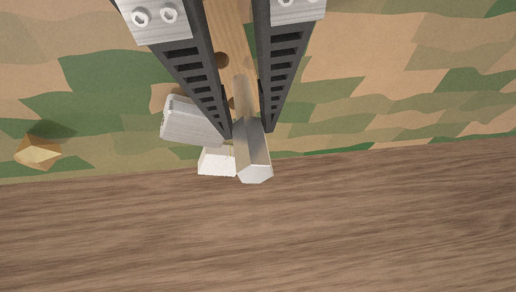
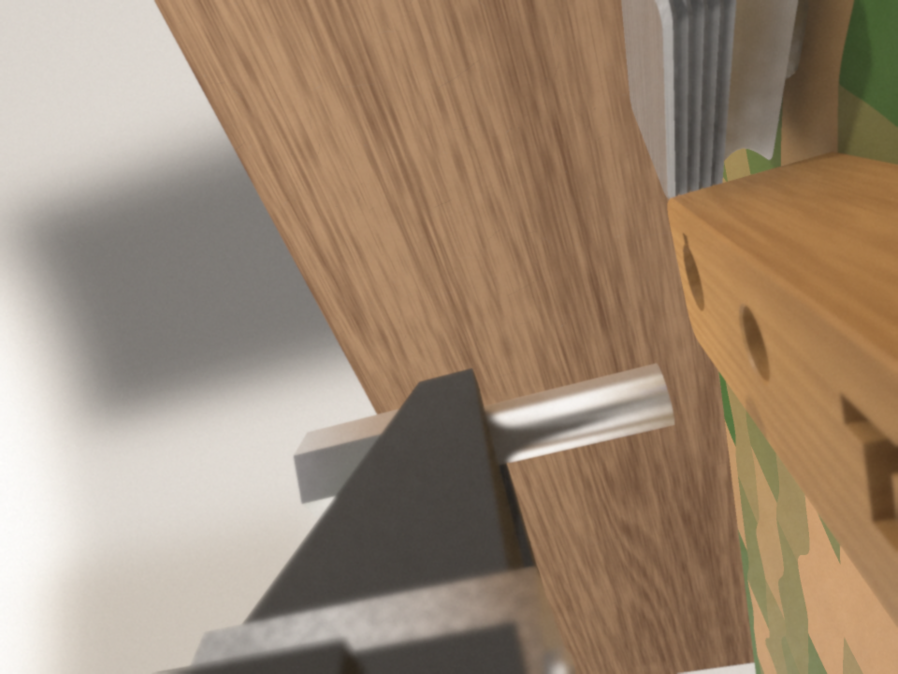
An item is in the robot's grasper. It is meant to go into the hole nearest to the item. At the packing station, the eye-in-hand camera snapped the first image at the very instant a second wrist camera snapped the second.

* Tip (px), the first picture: [240, 81]
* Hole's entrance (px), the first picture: [219, 60]
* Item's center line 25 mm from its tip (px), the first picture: [244, 107]
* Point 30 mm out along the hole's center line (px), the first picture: [222, 90]
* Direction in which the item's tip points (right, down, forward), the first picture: [-0.15, -0.78, 0.61]
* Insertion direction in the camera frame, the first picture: [-0.15, -0.79, 0.59]
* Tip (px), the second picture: [664, 393]
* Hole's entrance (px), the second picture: [753, 344]
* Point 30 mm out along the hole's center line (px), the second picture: [571, 387]
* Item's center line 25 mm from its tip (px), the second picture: [533, 425]
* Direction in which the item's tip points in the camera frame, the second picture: [0.95, -0.26, -0.18]
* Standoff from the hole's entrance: 14.4 mm
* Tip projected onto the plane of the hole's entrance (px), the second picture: [745, 375]
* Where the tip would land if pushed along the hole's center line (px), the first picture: [238, 67]
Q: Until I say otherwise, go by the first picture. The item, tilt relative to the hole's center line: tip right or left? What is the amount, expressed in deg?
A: 0°
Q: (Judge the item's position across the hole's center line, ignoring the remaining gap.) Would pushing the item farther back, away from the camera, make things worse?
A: Yes
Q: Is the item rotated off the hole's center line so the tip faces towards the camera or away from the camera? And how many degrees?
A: 1° away
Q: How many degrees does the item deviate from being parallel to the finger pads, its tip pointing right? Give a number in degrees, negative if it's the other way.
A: 0
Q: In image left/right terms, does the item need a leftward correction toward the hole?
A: Yes
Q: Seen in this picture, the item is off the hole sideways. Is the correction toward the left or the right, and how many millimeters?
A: Toward the left, 11.6 mm
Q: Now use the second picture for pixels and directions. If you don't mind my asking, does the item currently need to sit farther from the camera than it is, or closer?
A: closer
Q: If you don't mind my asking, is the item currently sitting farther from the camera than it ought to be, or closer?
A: farther
